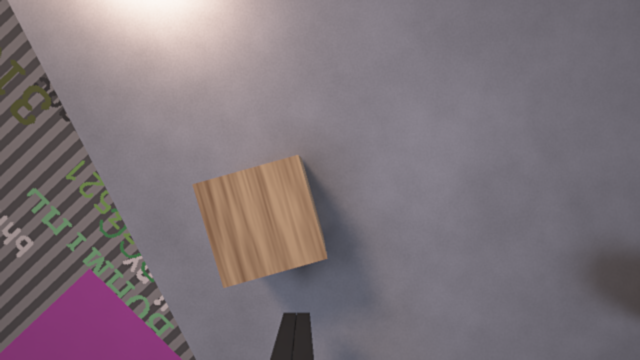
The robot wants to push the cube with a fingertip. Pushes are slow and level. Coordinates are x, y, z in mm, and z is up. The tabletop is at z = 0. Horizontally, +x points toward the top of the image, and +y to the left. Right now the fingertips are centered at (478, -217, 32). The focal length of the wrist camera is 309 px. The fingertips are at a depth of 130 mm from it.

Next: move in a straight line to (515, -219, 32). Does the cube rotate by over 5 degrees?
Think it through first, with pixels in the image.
The push goes from (296, 323) to (300, 238).
In the image, it goes mostly up.
The center of mass is at (268, 213). Projected to the push's height, it's at (264, 217).
The push's line passes right of the center of mass.
Pushing up, right of the center of mass, turns it counterclockwise.
Answer: Yes.
